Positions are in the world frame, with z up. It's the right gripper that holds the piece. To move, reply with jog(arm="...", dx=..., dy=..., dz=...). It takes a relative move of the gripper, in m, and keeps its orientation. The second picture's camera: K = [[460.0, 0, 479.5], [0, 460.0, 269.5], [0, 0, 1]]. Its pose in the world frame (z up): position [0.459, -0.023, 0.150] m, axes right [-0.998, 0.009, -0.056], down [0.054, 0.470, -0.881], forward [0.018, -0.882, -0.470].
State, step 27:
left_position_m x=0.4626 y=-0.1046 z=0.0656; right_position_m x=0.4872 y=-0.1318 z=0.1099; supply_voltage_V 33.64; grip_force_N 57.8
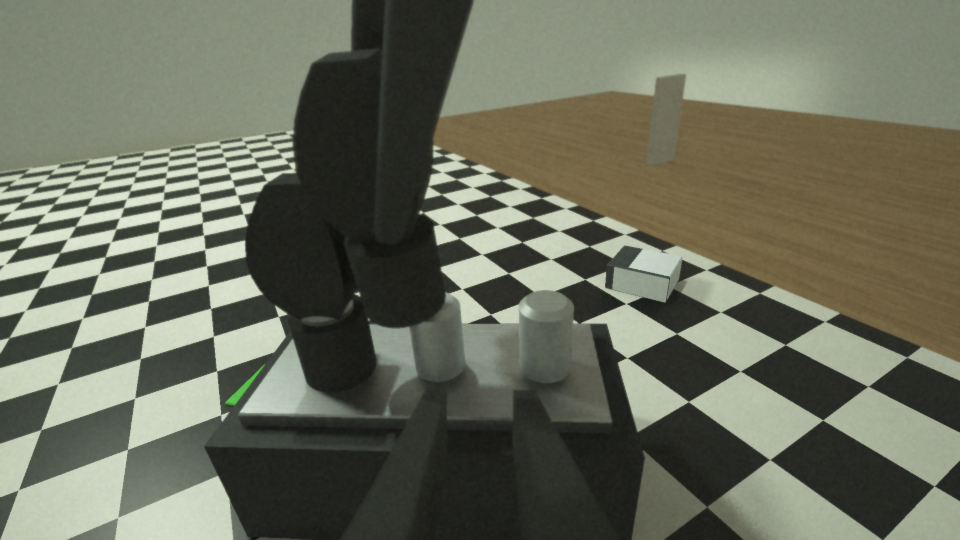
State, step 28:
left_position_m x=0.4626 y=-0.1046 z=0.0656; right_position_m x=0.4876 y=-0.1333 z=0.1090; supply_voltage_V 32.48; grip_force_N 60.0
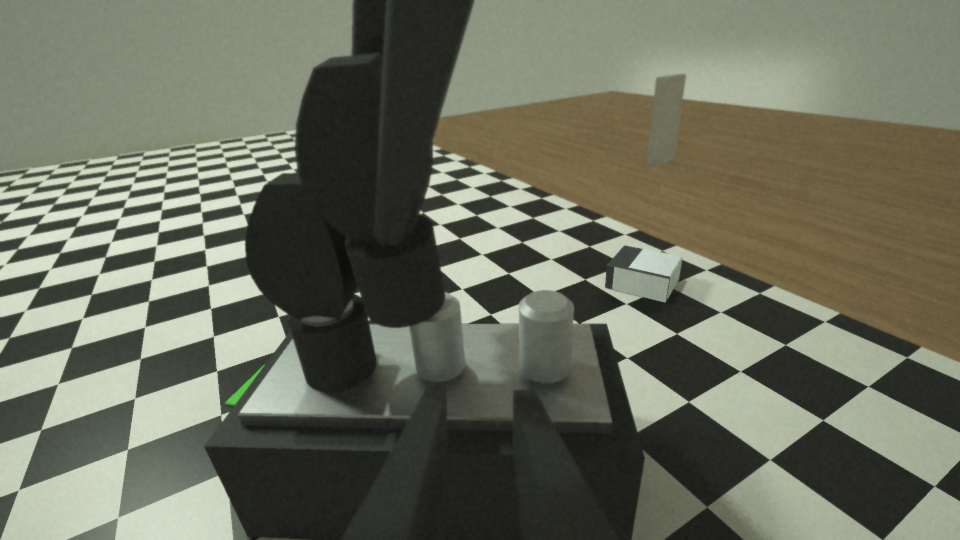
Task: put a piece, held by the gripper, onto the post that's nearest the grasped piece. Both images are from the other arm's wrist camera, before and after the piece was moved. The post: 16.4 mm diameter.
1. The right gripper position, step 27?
x=0.4872 y=-0.1318 z=0.1099
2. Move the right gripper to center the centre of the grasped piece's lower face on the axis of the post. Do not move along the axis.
jog(arm="right", dx=-0.0075, dy=-0.0037, dz=0.0000)
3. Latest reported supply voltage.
32.48 V
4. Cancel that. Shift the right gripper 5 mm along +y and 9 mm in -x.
jog(arm="right", dx=-0.0090, dy=0.0050, dz=0.0000)
